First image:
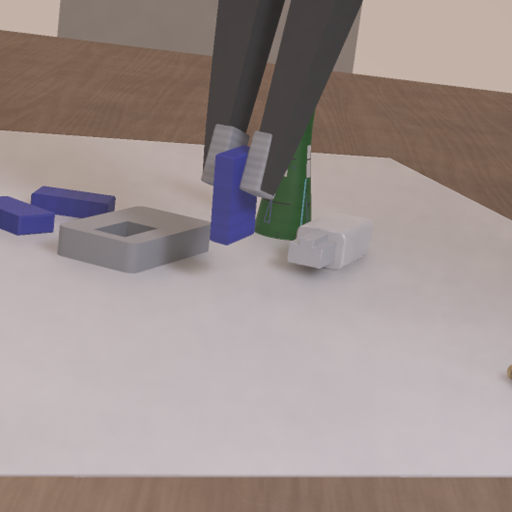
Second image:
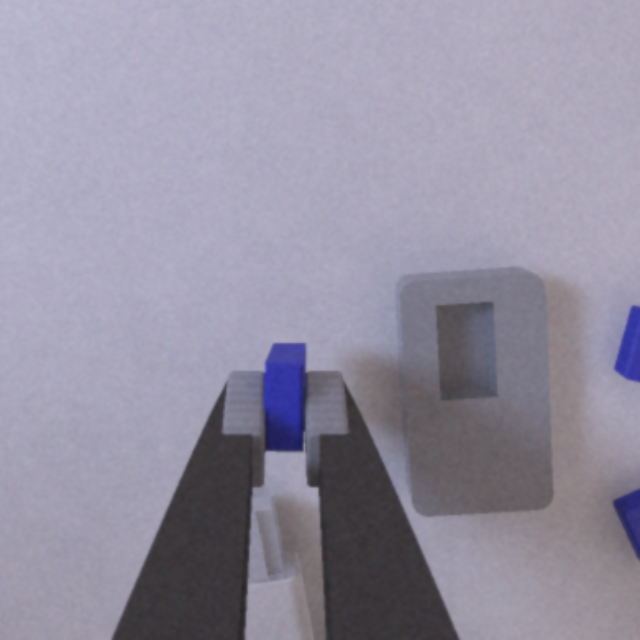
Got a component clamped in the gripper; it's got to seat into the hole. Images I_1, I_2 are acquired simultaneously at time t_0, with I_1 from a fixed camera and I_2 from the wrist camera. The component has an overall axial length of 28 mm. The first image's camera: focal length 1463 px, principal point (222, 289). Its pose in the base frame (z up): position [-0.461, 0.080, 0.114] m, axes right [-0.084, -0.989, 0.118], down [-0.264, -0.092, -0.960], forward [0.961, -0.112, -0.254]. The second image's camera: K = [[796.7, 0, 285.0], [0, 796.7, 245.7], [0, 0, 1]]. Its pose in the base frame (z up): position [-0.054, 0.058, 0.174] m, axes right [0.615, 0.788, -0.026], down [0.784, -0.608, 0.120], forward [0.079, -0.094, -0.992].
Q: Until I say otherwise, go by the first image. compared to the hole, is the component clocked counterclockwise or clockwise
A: clockwise
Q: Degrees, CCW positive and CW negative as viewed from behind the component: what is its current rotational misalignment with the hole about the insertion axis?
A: -4°
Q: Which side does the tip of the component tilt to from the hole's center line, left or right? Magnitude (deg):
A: Right, 3 degrees
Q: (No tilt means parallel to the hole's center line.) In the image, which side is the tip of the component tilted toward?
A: Right
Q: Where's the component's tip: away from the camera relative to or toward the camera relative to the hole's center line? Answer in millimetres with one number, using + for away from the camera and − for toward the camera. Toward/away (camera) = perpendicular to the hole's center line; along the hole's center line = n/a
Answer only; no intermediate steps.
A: -16.2
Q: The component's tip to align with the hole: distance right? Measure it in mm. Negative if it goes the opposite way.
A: -33.6
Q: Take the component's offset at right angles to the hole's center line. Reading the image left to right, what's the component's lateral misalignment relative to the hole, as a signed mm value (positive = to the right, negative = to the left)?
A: +33.6 mm
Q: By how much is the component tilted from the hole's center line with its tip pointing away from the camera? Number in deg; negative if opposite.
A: 6
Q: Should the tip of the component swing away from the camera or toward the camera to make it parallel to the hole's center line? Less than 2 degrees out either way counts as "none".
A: Toward
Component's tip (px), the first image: (231, 238)
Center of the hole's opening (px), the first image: (126, 228)
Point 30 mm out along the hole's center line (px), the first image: (135, 137)
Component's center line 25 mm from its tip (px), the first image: (237, 161)
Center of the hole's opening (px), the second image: (466, 351)
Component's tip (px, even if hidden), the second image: (289, 379)
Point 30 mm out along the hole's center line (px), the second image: (501, 395)
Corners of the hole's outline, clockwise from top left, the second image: (435, 305), (493, 301), (497, 397), (440, 400)
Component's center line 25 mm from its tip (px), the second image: (284, 404)
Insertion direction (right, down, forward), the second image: [0.03, -0.12, 0.99]
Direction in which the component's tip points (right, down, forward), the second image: [0.04, -0.01, 1.00]
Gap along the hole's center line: 4.5 mm
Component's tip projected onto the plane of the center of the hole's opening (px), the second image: (290, 373)
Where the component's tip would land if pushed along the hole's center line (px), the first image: (230, 252)
